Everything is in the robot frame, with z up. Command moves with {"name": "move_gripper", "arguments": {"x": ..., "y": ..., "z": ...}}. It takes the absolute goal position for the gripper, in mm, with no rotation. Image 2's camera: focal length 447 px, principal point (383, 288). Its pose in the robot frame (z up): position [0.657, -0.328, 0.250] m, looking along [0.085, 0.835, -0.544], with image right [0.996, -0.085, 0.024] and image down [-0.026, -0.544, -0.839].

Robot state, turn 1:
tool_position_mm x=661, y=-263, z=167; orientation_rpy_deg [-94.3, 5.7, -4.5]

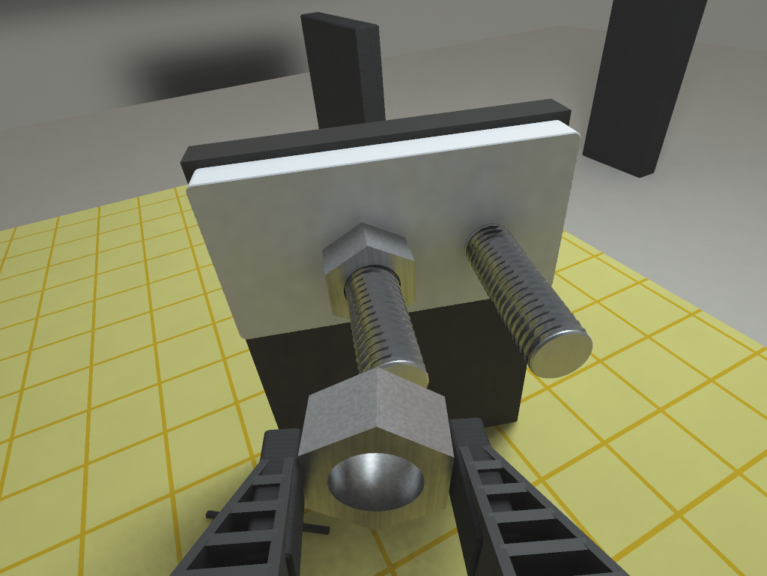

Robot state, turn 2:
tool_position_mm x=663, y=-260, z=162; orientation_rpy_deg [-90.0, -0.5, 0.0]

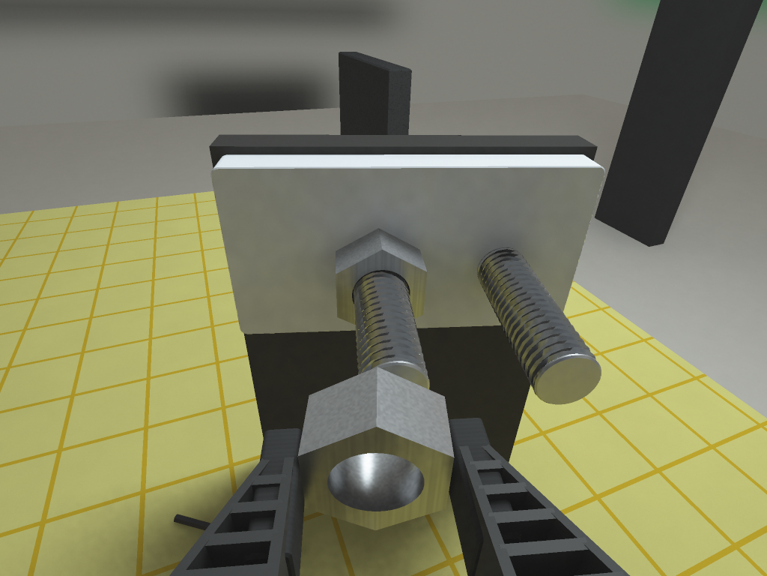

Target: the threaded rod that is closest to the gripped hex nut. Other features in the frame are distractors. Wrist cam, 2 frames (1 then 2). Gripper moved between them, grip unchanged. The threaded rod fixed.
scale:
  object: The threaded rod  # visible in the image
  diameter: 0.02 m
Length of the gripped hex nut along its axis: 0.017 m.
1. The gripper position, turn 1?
x=661, y=-263, z=167
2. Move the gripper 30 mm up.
{"name": "move_gripper", "arguments": {"x": 663, "y": -260, "z": 192}}
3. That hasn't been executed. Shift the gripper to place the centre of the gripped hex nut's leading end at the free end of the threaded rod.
{"name": "move_gripper", "arguments": {"x": 669, "y": -248, "z": 161}}
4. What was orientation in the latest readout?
[-90.0, -0.5, 0.0]
